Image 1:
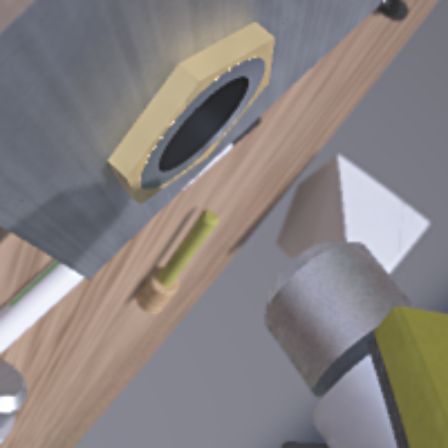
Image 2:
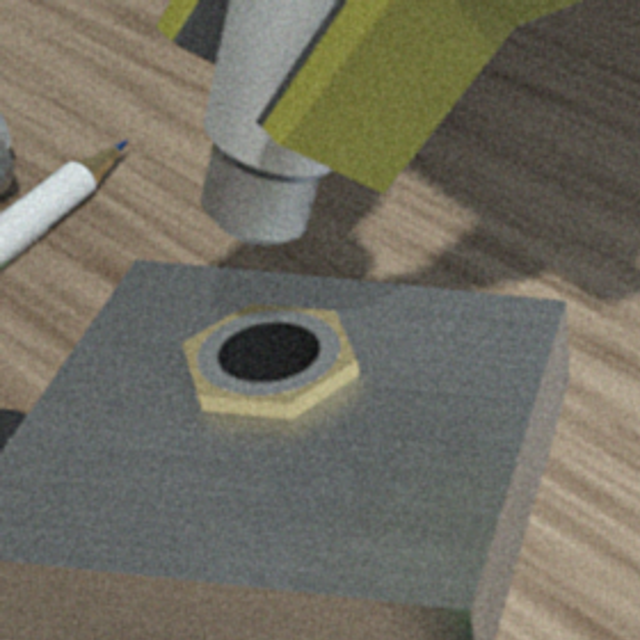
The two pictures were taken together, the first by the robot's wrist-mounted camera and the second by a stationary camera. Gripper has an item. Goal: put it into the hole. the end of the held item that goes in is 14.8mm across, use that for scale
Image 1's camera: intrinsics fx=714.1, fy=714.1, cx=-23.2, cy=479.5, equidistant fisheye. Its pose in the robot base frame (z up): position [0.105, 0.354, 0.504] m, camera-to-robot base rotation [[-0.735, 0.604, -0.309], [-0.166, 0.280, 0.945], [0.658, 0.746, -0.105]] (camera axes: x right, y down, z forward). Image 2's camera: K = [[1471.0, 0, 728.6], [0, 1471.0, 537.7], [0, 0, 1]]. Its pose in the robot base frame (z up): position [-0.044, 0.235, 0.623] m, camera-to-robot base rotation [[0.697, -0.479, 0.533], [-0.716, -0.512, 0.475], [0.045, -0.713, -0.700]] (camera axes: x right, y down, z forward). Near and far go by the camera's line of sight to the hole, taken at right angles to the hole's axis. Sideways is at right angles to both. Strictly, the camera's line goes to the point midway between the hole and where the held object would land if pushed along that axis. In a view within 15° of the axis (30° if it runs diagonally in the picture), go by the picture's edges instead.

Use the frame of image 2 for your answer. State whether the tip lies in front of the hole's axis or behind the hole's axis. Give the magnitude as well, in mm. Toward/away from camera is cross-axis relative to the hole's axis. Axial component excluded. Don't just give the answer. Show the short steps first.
Image 2: tip at [250, 224], hole at [269, 351]
Image 1: tip at [305, 273], hole at [204, 124]
Let g be the gap along the axis, d the offset away from image 2's camera, and s the offset to the right in image 2
s ≈ 1.2 mm
In image 2 it looks 18.3 mm out along the axis: 0.81 g + 0.59 d = 18.3
In image 1 it looks 4.0 mm across the axis (down is positive): 0.98 d + 0.21 s = 4.0
Solving: g = 19.8 mm, d = 3.8 mm
Final answer: 3.8 mm behind
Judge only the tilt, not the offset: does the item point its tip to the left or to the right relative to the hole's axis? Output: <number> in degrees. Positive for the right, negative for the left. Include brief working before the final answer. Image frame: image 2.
Tip at [250, 224]
30 mm back along its center line: [298, 34]
If it were straight, that would be at [208, 25]
The difference has a component of 86.9 px to the right
At about 7.86 px/mm, that's 86.9 / 7.86 = 11.1 mm
Its back end leans asin(11.1 / 30) = 22° that way, so its tip points to the left
Final answer: -22
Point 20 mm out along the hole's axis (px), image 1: [330, 249]
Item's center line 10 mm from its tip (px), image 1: [358, 342]
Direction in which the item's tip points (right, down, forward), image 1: [-0.41, -0.83, 0.37]
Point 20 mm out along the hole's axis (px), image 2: [245, 239]
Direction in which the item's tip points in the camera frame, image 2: [-0.40, 0.72, 0.57]
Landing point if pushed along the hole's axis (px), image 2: [274, 335]
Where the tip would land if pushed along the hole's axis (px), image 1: [180, 148]
